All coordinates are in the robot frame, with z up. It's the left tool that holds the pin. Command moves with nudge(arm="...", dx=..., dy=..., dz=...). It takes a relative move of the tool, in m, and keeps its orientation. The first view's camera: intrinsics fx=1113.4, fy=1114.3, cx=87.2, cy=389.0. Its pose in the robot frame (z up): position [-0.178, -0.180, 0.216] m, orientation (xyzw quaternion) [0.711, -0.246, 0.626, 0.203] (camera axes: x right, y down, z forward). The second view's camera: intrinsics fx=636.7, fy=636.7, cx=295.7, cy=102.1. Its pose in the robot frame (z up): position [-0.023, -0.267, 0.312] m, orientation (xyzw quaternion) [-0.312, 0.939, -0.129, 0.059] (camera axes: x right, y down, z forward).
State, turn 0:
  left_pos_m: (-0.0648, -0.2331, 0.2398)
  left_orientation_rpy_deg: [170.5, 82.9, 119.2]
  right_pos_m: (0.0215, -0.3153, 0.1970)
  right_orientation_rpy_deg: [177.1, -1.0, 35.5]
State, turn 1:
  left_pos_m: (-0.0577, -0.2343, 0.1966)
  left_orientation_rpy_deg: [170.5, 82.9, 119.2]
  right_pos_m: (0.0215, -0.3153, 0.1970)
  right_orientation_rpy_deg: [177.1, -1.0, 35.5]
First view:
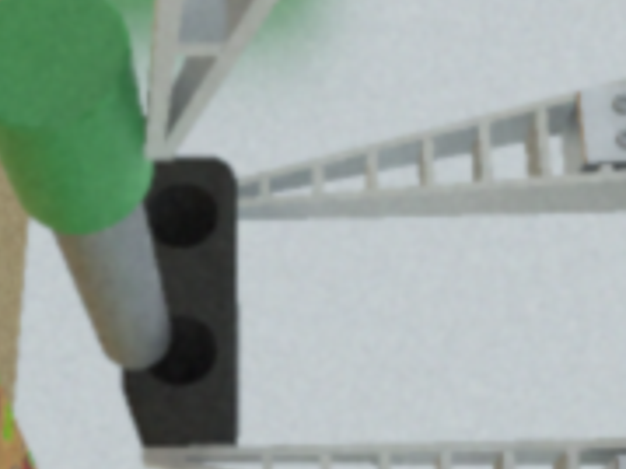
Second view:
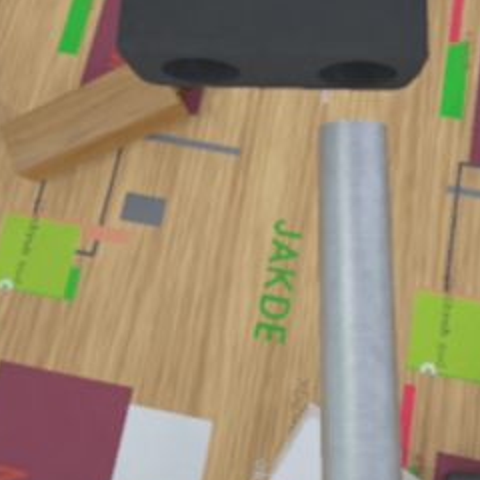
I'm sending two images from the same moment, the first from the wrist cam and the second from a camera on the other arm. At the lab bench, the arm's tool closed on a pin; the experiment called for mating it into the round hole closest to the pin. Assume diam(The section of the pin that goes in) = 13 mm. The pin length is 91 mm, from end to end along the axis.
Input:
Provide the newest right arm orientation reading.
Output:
[177.1, -1.0, 35.5]

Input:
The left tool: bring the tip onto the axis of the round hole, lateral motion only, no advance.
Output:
nudge(arm="left", dx=-0.0005, dy=-0.0003, dz=0.0078)

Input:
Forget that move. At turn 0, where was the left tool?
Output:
(-0.0648, -0.2331, 0.2398)
